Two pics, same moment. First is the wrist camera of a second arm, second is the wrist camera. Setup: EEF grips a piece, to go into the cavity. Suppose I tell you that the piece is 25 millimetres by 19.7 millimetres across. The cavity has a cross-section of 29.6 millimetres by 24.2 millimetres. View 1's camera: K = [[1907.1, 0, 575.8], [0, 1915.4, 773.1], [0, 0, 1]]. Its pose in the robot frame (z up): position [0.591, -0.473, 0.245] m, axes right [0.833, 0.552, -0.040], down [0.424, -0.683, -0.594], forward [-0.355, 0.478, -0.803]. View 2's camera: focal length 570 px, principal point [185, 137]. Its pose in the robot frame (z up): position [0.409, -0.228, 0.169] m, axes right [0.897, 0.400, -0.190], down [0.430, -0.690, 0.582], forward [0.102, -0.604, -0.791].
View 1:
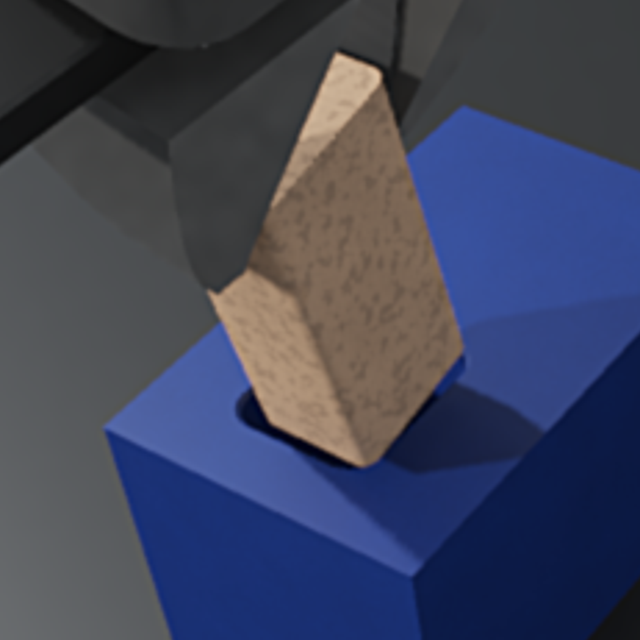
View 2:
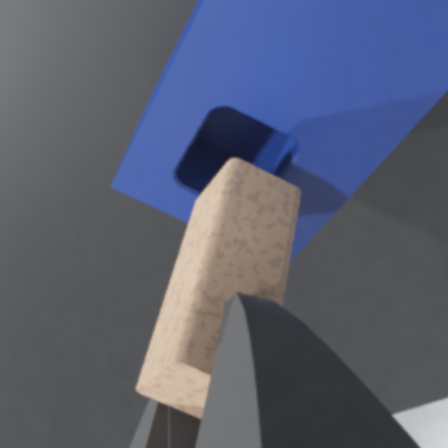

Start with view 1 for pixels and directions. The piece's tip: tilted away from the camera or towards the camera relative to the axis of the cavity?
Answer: away
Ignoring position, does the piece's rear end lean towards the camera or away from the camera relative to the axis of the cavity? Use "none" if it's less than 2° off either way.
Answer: towards
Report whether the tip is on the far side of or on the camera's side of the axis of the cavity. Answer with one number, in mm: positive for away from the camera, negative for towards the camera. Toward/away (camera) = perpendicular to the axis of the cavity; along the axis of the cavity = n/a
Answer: -6.7
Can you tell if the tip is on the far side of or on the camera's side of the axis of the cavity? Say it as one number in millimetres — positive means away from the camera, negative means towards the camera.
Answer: -6.7
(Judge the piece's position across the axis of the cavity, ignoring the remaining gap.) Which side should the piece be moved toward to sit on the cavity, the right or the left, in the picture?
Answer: left
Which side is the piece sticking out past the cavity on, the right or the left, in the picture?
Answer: right
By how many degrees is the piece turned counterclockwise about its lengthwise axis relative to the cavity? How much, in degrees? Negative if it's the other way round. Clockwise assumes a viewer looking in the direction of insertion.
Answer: -0.8
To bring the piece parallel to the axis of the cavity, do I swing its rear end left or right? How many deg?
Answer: right, 7.8°
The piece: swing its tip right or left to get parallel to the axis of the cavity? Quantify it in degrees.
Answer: left, 7.8°
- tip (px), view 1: [365, 380]
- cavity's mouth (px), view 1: [353, 383]
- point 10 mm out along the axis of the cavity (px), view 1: [344, 330]
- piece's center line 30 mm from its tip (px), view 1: [309, 235]
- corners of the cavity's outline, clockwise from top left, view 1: [227, 413], [349, 299], [477, 353], [357, 474]
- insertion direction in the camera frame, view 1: [0.04, 0.59, 0.80]
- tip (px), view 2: [245, 197]
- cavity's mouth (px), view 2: [234, 163]
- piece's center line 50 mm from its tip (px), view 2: [197, 393]
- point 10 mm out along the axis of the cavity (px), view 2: [229, 189]
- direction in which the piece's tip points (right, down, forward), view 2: [0.26, -0.71, 0.65]
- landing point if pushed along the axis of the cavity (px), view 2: [248, 182]
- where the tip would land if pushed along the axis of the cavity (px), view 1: [371, 412]
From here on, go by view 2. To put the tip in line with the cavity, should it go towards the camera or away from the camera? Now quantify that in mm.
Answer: towards, 5.4 mm
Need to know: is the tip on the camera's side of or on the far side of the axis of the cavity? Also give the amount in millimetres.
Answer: far side, 5.4 mm
